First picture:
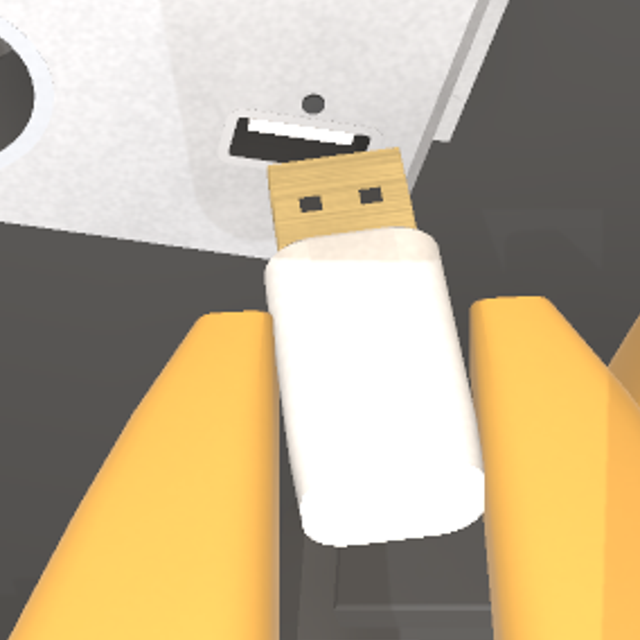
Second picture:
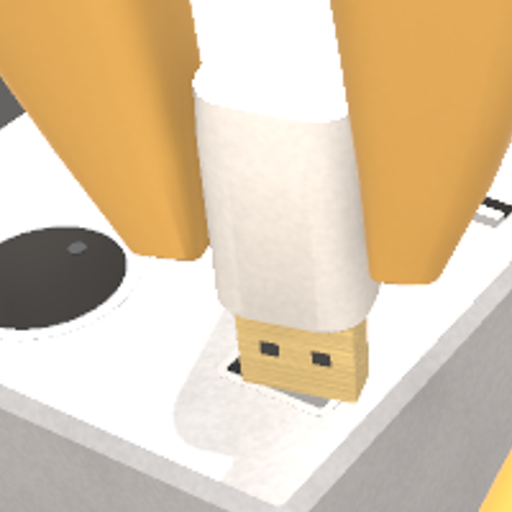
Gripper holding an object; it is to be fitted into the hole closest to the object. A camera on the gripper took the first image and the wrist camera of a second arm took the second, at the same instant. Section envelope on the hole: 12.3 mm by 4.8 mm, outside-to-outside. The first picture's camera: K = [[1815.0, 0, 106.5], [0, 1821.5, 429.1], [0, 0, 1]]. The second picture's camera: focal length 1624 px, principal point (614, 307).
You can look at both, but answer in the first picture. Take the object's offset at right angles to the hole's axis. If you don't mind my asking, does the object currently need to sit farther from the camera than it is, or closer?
closer
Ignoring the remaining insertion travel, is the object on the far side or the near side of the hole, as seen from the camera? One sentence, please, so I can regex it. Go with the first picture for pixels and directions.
It is on the far side.
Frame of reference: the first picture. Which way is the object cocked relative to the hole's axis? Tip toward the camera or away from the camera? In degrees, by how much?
Toward, 1 degree
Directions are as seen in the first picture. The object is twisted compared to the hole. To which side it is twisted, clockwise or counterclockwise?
Counterclockwise
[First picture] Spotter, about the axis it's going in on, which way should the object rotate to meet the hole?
Clockwise
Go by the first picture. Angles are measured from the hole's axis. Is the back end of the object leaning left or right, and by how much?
Right, 5°
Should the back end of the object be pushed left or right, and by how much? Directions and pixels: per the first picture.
Left, 5°
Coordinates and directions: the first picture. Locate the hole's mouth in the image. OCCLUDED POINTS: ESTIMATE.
(299, 145)
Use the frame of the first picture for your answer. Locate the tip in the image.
(333, 171)
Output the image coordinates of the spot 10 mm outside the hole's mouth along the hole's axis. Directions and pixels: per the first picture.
(302, 224)
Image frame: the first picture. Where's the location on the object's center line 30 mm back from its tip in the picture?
(381, 435)
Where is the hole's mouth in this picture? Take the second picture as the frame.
(287, 375)
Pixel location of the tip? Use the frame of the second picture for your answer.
(306, 378)
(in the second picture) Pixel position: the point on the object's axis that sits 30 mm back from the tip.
(287, 142)
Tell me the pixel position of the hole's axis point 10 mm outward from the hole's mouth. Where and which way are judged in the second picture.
(273, 301)
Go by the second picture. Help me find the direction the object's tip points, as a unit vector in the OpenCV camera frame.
[-0.08, 0.72, 0.69]
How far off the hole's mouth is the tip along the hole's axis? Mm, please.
1.8 mm
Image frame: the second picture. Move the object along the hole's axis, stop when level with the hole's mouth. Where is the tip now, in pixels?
(308, 391)
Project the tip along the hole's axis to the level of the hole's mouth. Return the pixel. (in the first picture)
(332, 158)
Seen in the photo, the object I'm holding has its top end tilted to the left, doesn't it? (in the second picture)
No
